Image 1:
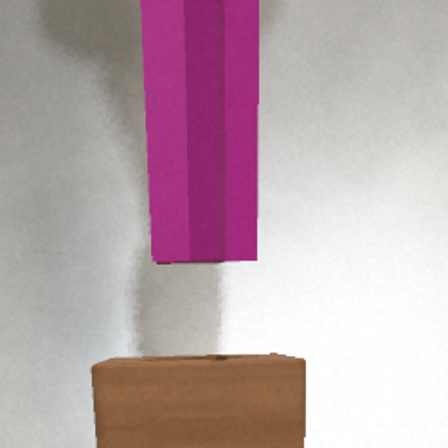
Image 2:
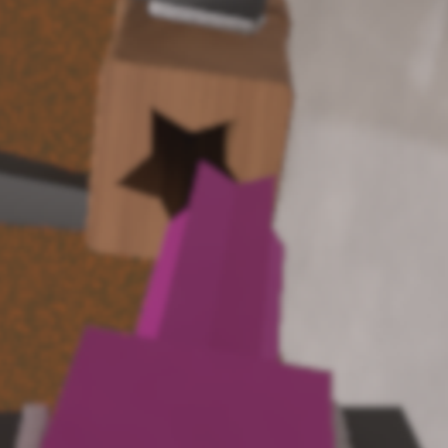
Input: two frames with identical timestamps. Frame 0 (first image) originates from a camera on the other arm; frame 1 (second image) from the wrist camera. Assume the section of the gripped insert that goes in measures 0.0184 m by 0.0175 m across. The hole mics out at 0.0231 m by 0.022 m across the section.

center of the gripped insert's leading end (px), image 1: x=200, y=261
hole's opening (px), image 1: x=197, y=358
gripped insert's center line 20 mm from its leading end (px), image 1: x=197, y=126
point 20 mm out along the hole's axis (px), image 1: x=193, y=227
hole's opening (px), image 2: x=187, y=171
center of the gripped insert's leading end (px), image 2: x=229, y=217
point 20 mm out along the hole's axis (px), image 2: x=182, y=214
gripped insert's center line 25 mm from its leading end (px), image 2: x=218, y=281
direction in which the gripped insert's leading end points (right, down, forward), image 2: [0.09, -0.51, 0.86]
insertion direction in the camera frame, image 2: [0.03, -0.52, 0.86]
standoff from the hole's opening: 16 mm
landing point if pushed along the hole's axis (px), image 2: x=230, y=183
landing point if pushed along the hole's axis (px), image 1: x=202, y=356
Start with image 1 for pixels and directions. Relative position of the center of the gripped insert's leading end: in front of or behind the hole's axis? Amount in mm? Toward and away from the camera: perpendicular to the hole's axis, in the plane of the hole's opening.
7 mm behind
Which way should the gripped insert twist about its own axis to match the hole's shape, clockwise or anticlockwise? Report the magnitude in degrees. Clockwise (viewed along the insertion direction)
2° anticlockwise
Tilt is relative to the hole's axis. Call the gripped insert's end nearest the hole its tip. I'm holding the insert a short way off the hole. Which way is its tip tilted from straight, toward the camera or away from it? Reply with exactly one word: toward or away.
away
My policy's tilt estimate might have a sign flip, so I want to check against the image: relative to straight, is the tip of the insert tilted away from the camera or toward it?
The tip is tilted away from the camera.
